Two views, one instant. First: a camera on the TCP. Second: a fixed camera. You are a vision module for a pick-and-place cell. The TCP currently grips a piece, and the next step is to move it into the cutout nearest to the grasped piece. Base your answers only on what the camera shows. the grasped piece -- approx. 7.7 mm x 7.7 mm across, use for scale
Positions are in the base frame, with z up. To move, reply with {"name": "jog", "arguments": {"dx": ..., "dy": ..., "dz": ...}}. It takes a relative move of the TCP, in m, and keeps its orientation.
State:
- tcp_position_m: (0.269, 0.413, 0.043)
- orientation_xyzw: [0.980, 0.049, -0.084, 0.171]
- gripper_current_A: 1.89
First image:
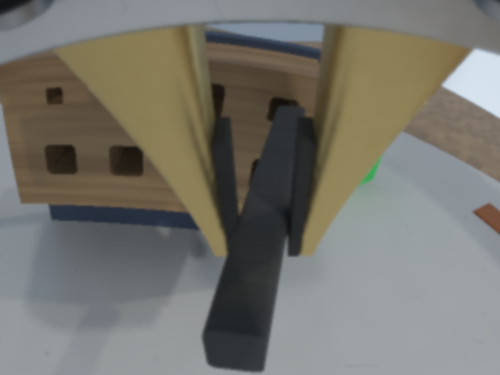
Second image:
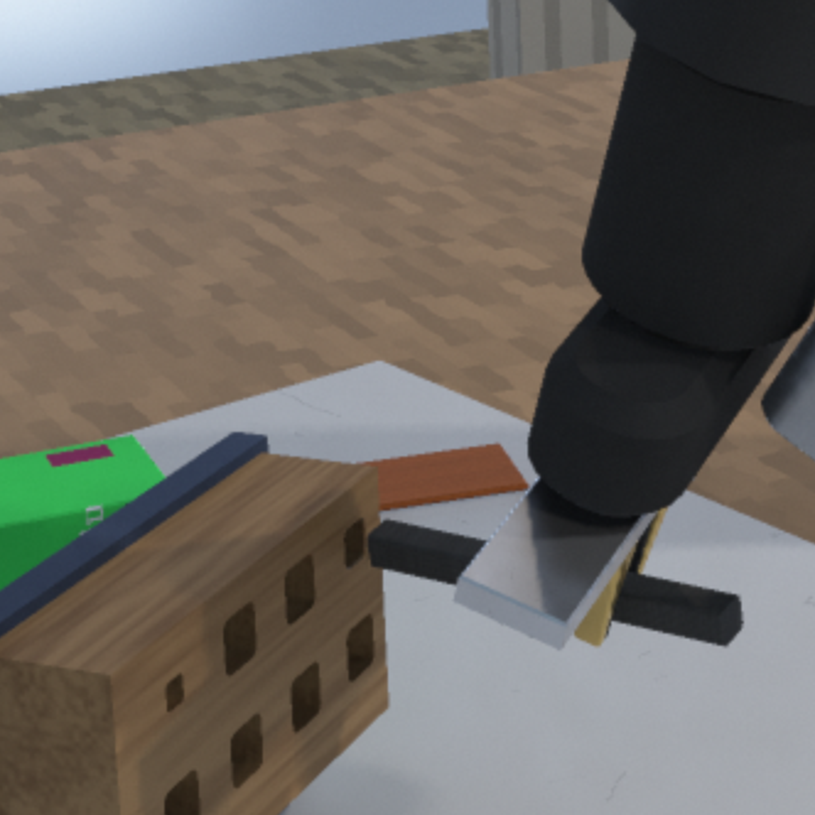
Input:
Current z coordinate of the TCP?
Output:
0.043 m

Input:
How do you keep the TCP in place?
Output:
{"name": "jog", "arguments": {"dx": 0.000, "dy": 0.000, "dz": 0.000}}
